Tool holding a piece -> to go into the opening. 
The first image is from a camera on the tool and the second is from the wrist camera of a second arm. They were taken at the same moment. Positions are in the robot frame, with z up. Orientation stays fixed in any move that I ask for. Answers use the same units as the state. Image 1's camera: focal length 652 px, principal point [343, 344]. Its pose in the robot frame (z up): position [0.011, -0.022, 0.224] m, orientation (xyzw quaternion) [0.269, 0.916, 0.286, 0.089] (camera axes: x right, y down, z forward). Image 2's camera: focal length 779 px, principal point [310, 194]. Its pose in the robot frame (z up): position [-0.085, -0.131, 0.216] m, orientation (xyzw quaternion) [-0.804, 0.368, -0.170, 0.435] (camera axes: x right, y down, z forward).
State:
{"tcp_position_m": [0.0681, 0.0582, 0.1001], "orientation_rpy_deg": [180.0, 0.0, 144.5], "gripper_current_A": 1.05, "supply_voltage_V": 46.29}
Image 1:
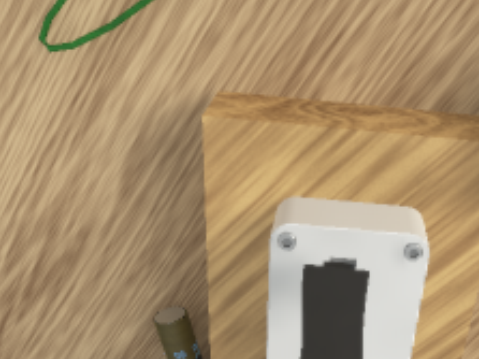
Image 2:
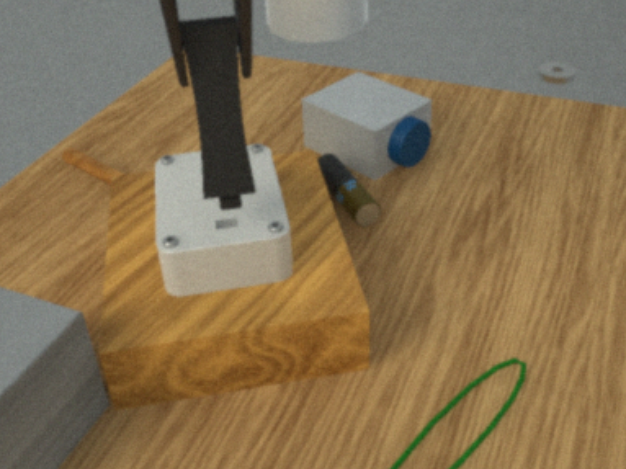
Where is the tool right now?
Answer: [0.0681, 0.0582, 0.1001]
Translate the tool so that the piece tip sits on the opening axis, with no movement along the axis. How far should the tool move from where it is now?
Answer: [0.0012, 0.0055, 0.0000]
